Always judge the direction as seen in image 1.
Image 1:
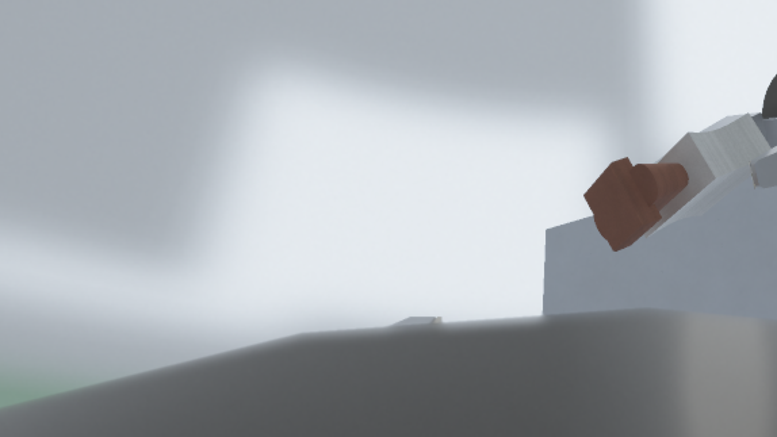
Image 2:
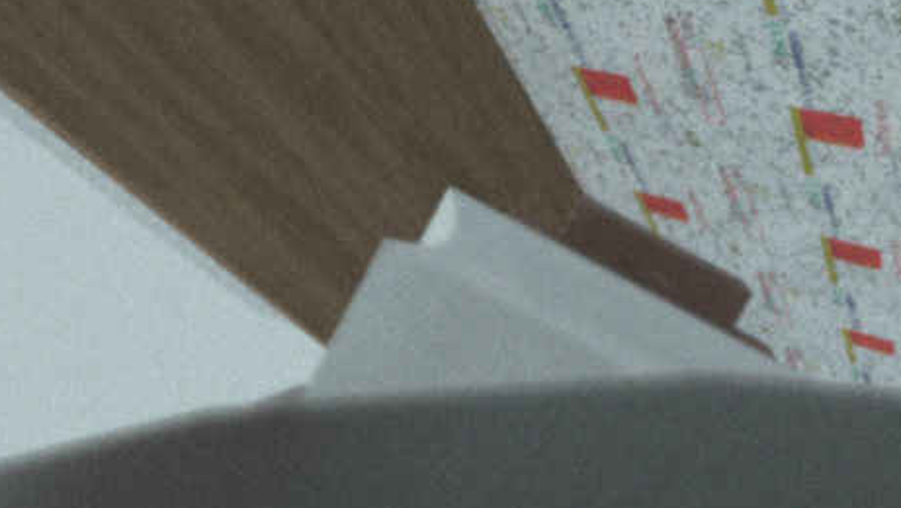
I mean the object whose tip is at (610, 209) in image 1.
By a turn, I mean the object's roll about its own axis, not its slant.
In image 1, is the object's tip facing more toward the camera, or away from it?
toward
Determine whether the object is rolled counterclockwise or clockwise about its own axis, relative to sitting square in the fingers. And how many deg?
counterclockwise, 28 deg
